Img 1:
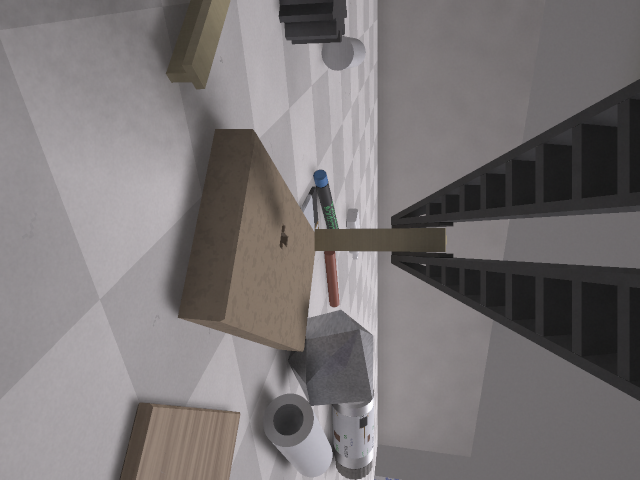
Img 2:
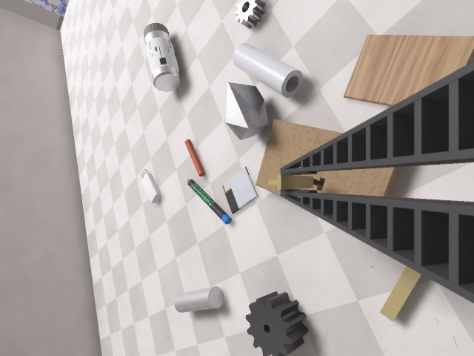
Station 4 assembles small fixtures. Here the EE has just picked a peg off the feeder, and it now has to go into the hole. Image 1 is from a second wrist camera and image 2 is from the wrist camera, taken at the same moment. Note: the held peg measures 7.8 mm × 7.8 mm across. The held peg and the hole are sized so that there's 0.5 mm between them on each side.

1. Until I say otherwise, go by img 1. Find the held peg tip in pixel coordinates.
(317, 240)
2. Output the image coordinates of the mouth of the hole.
(284, 237)
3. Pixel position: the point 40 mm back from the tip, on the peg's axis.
(430, 240)
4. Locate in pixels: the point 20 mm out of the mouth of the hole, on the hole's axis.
(338, 240)
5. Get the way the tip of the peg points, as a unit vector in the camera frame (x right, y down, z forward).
[-0.94, 0.00, 0.33]
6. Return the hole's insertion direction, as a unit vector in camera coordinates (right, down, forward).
[-0.98, -0.05, 0.20]
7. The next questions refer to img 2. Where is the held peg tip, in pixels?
(307, 182)
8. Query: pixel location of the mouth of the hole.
(317, 183)
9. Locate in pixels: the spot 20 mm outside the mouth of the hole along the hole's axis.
(302, 181)
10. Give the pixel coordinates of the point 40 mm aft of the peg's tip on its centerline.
(279, 182)
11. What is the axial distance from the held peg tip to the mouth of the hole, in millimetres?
12 mm
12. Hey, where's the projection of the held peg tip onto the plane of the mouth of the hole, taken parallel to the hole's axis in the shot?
(316, 182)
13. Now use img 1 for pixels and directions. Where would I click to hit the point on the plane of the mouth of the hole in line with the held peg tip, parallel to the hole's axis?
(285, 238)
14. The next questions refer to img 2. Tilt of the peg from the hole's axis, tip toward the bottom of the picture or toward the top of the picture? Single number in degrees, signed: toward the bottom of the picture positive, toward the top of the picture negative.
-2
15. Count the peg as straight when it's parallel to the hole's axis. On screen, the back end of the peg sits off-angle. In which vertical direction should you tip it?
Up
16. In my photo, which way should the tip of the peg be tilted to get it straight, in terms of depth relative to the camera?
Toward the camera
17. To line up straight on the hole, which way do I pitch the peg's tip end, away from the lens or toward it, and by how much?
Toward the lens, 8°
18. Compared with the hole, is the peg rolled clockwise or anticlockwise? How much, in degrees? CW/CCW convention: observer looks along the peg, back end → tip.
Anticlockwise, 18°
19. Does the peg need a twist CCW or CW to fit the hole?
It needs an 18° twist CW.
